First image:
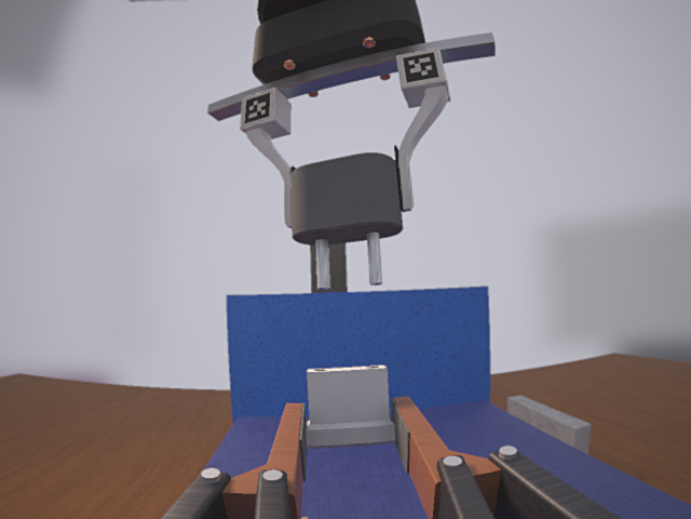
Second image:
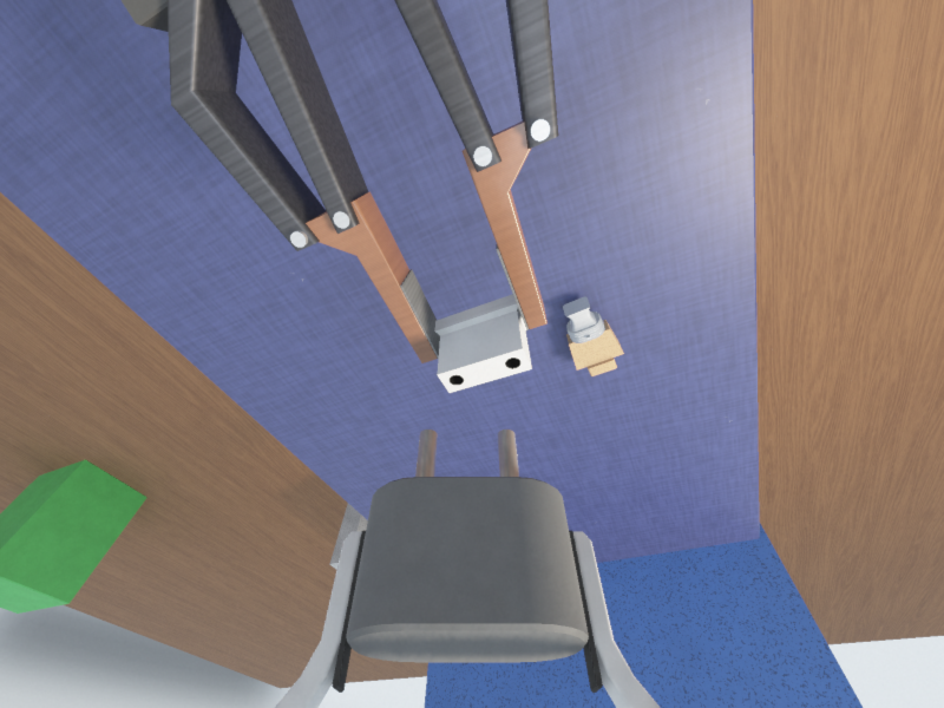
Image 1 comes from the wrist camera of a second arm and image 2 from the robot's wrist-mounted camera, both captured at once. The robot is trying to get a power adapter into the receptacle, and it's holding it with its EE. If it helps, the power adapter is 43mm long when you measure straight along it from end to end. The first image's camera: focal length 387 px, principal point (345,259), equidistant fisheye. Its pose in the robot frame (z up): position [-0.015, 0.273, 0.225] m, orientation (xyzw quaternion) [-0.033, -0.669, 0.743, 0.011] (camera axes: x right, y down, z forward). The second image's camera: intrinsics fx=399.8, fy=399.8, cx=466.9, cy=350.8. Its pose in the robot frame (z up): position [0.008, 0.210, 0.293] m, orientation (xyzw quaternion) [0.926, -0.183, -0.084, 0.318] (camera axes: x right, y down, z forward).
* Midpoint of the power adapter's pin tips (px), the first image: (349,287)
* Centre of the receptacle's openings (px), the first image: (346,368)
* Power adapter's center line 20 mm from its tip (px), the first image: (346,230)
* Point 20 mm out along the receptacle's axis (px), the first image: (343,314)
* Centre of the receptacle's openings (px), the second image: (484,371)
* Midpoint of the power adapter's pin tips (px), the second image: (467,433)
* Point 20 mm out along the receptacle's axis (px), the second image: (486,423)
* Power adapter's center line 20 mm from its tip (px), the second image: (467,511)
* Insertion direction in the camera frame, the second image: [0.00, -0.67, 0.74]
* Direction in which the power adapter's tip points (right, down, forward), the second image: [0.00, -0.67, 0.74]
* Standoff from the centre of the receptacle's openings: 29 mm
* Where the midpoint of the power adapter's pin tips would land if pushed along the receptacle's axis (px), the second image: (467,354)
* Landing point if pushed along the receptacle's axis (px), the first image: (353,371)

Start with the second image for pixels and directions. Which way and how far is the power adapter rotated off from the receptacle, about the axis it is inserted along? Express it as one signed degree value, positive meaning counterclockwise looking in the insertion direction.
-23.1°

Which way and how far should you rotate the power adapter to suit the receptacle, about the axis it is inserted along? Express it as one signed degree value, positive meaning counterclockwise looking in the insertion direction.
+23.1°

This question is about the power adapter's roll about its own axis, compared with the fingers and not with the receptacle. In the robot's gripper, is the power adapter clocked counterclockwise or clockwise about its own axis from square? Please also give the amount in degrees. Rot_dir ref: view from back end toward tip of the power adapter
0.0 deg

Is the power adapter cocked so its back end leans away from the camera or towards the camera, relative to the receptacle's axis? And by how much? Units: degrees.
0.0 deg

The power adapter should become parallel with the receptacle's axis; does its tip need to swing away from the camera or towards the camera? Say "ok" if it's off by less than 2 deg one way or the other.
ok

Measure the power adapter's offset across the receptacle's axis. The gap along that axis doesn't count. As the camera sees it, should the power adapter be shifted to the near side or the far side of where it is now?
the far side

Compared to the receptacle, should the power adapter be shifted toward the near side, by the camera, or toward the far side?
Toward the far side, 8 mm.

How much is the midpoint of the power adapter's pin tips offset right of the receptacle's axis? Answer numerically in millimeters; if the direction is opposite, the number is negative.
-5

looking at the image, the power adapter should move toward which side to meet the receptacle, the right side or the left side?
the right side

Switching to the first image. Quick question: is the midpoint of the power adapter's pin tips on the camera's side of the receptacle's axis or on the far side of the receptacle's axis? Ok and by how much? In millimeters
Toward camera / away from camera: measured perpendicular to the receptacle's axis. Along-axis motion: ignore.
9 mm to the camera's side
